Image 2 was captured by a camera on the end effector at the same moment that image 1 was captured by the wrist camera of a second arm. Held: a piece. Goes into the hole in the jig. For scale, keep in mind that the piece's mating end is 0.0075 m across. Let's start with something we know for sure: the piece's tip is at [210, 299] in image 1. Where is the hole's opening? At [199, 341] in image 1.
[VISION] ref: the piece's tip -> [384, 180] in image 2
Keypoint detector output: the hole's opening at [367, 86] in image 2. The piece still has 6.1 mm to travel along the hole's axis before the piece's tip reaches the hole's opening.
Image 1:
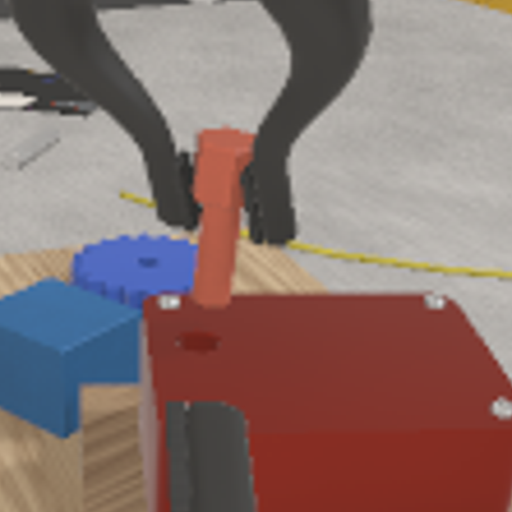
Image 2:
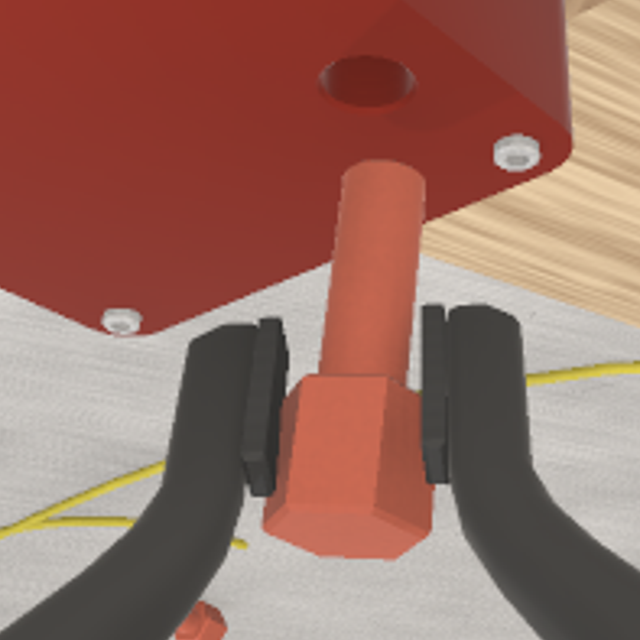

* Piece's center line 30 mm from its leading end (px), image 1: [229, 155]
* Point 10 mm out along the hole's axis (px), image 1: [201, 293]
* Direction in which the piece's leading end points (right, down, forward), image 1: [-0.07, 0.87, 0.49]
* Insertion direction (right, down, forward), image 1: [0.00, 0.89, 0.45]
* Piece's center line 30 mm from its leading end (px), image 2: [348, 497]
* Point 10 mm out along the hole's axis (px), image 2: [364, 181]
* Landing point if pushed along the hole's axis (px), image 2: [386, 124]
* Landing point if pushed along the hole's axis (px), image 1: [209, 328]
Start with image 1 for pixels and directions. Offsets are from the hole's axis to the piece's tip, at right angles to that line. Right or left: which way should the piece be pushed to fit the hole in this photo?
It should be pushed to the left.
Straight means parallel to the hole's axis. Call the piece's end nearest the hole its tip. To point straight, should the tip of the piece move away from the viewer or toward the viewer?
toward
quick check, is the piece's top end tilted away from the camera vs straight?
no
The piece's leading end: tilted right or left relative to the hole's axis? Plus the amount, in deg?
Left, 4°
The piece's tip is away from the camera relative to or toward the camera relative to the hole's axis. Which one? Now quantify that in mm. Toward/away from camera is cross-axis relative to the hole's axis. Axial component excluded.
Away, 5.9 mm
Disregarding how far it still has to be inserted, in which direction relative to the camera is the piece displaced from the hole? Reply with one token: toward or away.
away
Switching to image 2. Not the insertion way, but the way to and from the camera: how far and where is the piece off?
5.9 mm too far from the camera
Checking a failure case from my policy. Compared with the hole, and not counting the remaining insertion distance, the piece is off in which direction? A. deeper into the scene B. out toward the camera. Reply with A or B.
A
